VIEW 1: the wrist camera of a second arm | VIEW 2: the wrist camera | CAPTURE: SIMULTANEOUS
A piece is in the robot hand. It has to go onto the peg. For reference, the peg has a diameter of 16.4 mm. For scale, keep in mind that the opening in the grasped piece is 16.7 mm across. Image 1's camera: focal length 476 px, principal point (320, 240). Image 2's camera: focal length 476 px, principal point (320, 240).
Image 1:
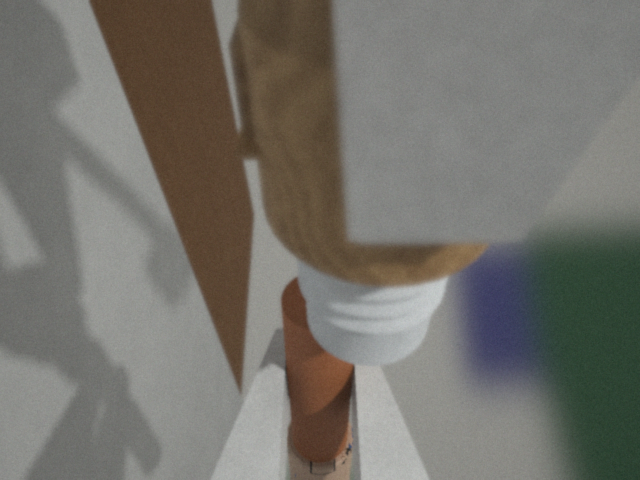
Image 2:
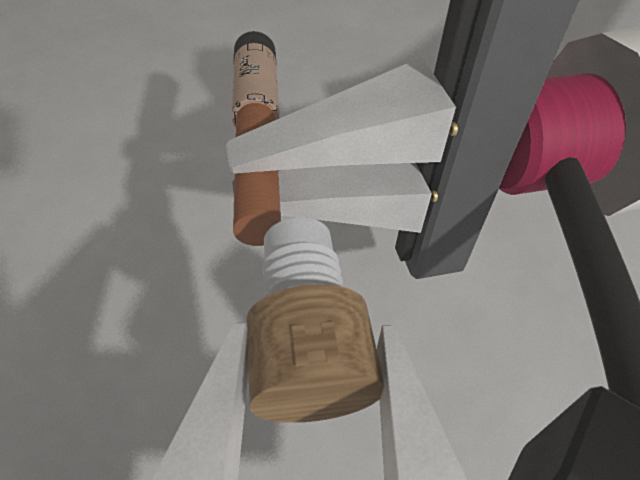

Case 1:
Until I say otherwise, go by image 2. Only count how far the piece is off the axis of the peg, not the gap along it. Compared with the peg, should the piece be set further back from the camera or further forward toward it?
Further back
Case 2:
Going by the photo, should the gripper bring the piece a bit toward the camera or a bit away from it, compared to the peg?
A bit away from the camera, 8.5 mm.
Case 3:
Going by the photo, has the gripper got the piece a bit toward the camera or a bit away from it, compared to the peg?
A bit toward the camera, 8.5 mm.
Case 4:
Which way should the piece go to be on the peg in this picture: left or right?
left
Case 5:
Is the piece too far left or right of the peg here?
right
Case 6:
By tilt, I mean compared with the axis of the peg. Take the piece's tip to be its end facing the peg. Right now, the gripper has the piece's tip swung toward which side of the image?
Left
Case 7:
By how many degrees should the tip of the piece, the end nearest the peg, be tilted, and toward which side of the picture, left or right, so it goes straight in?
2° to the right
